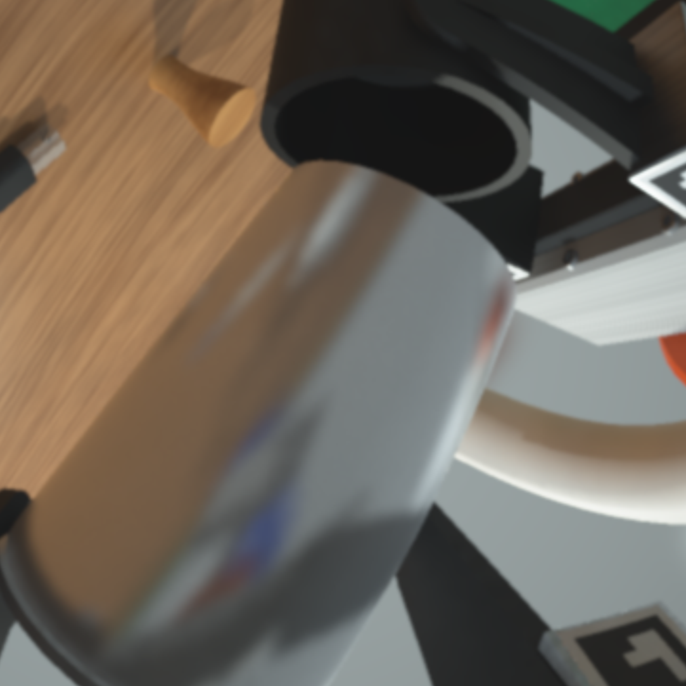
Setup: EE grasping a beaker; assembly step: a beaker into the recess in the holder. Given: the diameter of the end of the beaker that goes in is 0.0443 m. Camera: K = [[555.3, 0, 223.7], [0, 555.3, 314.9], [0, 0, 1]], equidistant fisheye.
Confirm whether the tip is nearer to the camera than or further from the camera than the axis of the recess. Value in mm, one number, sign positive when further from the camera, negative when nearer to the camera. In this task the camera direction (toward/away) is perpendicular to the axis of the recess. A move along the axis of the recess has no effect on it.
-4
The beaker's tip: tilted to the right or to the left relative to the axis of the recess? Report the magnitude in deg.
Right, 22°
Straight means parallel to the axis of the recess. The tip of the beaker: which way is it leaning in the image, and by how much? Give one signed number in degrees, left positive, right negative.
-22°
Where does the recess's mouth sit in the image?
[395, 147]
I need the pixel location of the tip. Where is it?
[397, 247]
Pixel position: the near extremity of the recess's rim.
[398, 76]
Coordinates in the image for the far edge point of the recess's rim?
[392, 195]
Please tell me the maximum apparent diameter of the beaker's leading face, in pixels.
260 px
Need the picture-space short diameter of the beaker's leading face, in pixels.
98 px
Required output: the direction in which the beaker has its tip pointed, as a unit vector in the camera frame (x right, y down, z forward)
[0.54, -0.84, 0.11]
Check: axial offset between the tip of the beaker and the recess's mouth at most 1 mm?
No
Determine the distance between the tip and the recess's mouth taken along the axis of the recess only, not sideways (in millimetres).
21 mm
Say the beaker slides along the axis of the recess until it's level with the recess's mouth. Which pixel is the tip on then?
[407, 138]
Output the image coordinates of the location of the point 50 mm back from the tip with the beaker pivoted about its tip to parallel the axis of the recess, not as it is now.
[349, 545]
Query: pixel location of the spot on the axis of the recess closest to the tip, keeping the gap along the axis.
[384, 252]
